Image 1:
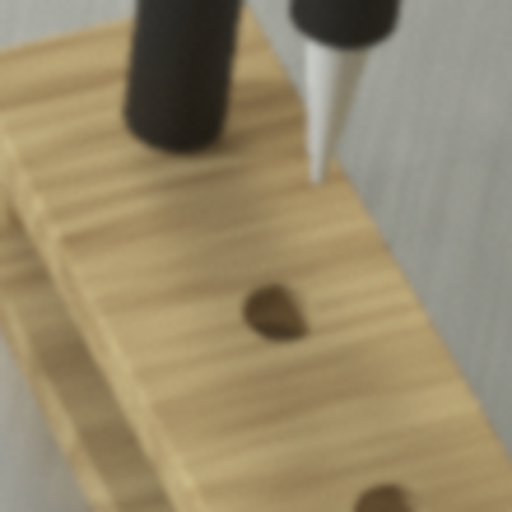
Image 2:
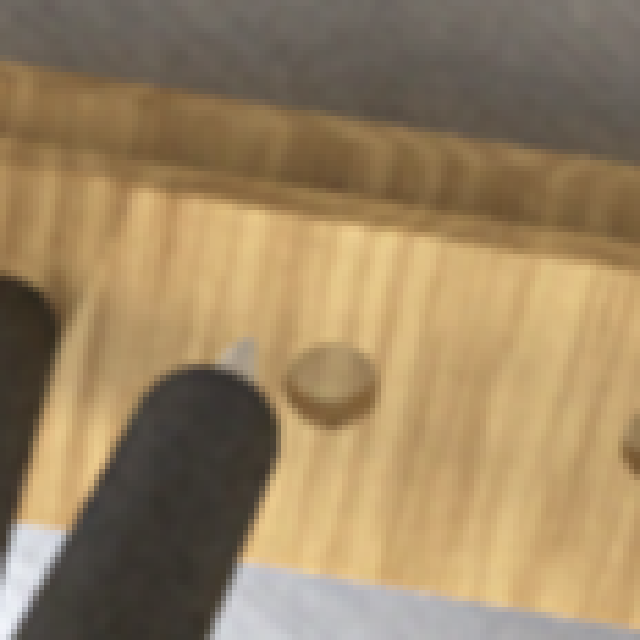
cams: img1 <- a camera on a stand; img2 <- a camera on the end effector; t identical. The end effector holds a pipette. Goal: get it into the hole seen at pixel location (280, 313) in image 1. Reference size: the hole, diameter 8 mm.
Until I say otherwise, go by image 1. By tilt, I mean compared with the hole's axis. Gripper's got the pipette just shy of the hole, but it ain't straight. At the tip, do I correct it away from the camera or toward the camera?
Away
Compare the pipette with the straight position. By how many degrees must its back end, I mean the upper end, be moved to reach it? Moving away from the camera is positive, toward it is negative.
-8°
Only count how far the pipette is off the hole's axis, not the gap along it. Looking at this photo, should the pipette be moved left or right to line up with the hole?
It should be moved left.
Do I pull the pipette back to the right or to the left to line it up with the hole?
left
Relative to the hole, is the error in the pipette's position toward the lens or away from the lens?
Away from the lens
